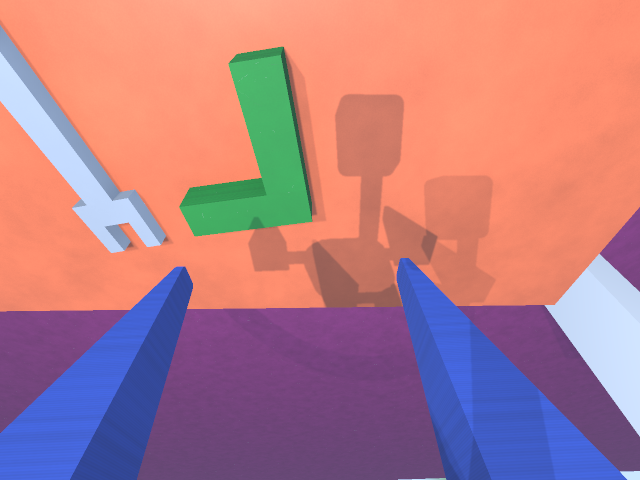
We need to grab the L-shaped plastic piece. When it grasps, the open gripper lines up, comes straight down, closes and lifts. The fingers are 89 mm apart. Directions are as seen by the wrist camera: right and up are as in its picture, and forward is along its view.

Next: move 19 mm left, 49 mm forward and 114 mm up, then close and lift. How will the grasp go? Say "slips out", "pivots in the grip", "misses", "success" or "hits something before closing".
success
